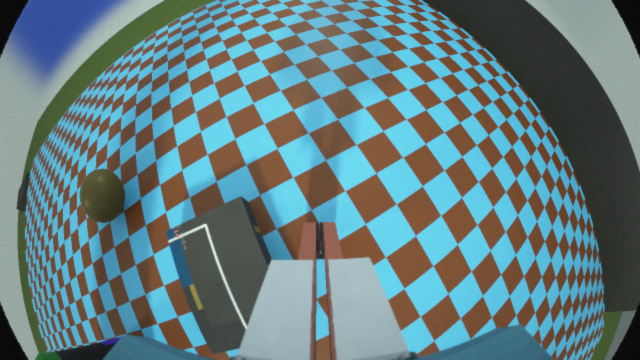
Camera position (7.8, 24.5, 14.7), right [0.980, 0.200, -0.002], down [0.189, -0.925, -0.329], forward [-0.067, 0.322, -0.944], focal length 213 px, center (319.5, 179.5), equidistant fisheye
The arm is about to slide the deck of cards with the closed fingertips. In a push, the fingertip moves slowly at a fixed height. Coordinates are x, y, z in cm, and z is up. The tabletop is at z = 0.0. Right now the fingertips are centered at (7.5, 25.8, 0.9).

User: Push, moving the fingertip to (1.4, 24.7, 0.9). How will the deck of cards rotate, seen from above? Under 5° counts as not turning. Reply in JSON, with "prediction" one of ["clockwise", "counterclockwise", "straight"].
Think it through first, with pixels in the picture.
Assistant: The push goes from (319, 230) to (230, 225).
In the picture, it goes mostly left.
The center of mass is at (227, 279).
The push's line passes above the center of mass.
Pushing left, above the center of mass, turns it counterclockwise.
Answer: {"prediction": "counterclockwise"}

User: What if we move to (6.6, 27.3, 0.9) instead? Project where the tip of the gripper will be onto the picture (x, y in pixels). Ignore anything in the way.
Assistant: (311, 206)

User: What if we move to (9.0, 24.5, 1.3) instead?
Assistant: (339, 255)

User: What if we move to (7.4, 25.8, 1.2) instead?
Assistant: (319, 229)

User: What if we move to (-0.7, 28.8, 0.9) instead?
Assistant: (222, 166)
